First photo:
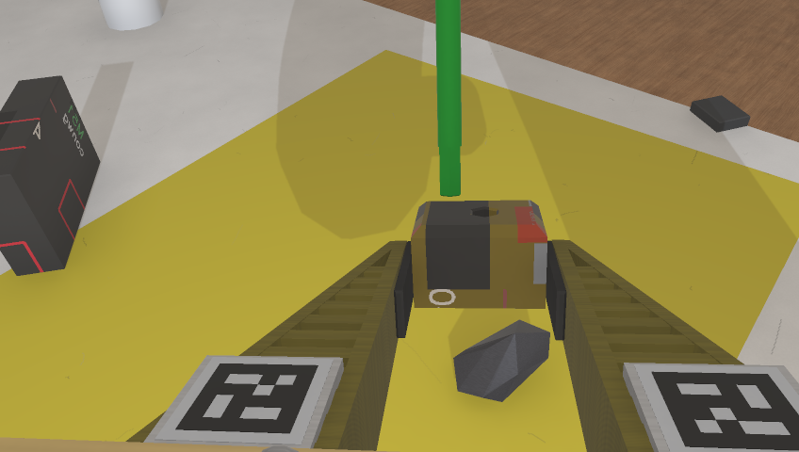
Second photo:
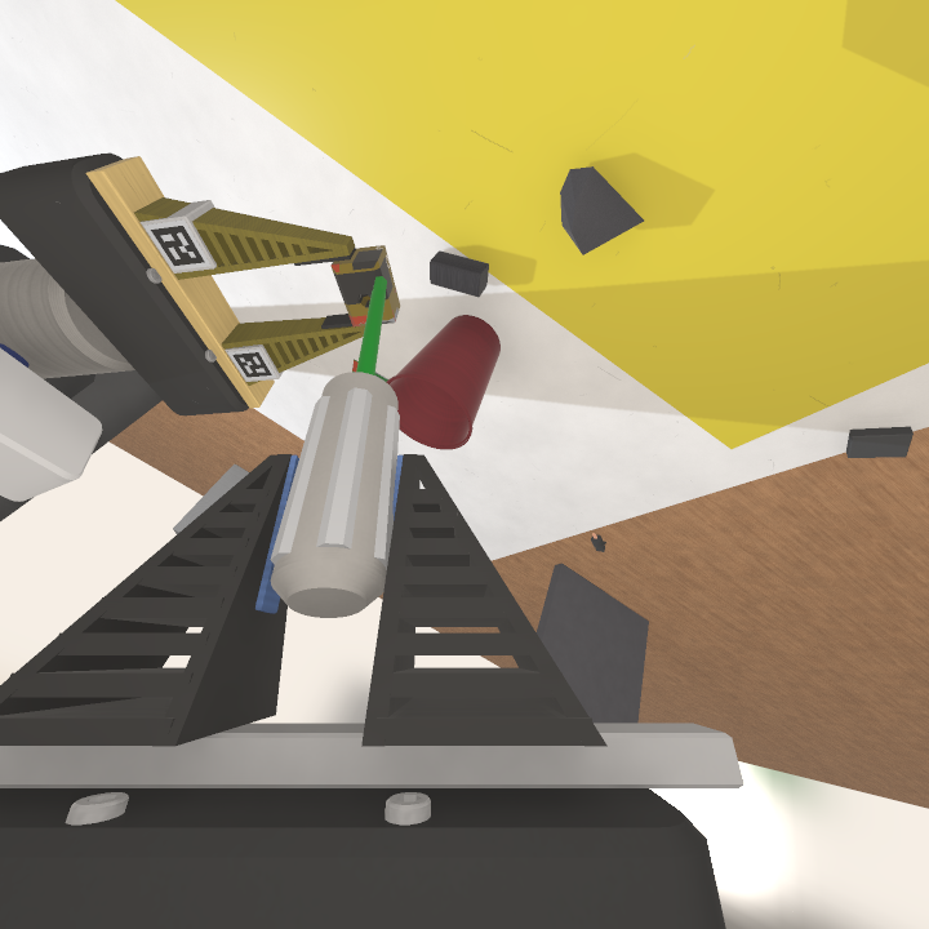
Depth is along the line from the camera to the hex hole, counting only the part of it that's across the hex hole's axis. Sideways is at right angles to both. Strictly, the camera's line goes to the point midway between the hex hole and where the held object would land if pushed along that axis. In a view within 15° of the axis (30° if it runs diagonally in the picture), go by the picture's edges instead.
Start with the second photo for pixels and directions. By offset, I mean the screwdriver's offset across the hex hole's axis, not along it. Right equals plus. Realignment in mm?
-2.4 mm
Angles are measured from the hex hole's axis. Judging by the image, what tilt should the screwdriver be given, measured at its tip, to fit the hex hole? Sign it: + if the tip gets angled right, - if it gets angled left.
5°
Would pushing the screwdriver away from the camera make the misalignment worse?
No
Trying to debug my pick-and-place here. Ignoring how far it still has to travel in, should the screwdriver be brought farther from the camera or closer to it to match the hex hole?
Farther
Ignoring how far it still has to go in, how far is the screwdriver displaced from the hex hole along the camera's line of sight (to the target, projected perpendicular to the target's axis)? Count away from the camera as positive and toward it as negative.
-10.4 mm
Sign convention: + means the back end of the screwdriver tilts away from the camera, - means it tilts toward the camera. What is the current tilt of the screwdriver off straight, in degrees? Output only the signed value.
-3
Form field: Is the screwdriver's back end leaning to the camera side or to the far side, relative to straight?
The back end leans 3° to the camera side.
